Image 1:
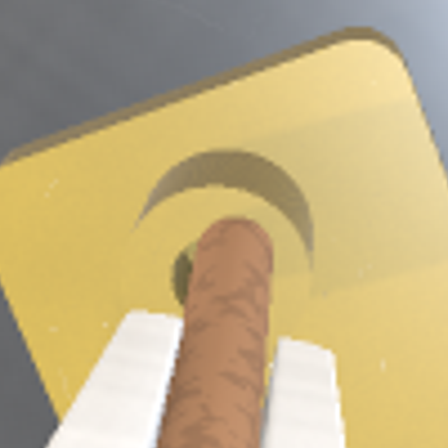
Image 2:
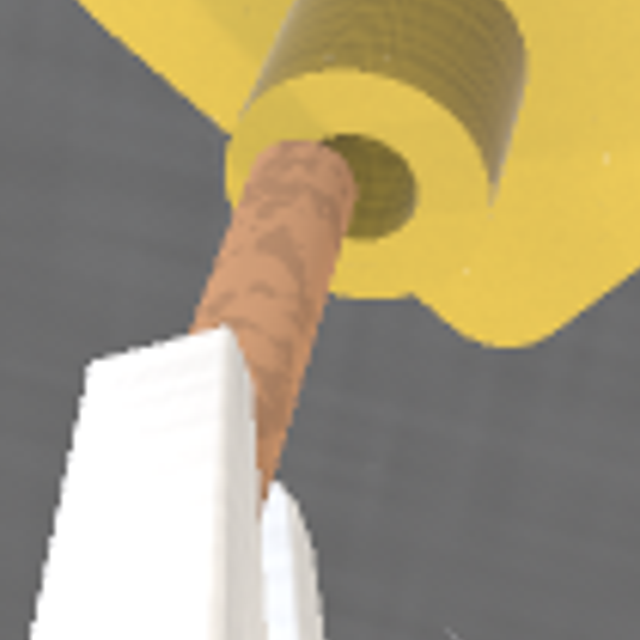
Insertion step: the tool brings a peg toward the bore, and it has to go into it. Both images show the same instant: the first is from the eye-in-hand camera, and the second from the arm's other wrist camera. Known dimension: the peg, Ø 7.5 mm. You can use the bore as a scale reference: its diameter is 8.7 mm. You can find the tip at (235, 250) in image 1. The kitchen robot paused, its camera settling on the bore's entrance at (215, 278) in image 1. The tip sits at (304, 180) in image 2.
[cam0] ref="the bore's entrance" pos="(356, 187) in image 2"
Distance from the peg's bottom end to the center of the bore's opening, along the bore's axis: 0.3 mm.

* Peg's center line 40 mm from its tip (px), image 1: (212, 416)
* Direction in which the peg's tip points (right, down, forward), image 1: [-0.07, -0.25, 0.96]
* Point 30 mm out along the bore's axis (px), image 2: (254, 462)
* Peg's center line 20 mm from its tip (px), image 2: (249, 343)
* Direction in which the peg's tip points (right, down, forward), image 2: [0.20, -0.48, 0.85]
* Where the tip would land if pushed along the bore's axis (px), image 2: (305, 177)
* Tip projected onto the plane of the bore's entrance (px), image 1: (235, 249)
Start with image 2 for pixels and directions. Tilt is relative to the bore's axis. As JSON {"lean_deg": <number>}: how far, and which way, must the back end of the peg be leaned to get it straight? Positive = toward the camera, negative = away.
{"lean_deg": -3}
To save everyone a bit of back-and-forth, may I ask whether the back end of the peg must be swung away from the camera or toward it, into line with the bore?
Away
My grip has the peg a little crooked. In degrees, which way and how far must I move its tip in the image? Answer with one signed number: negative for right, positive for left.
-2°
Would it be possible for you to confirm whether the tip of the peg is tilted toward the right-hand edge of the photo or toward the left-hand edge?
It is tilted toward the left-hand edge.
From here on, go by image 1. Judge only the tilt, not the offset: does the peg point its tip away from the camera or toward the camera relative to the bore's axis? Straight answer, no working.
Toward
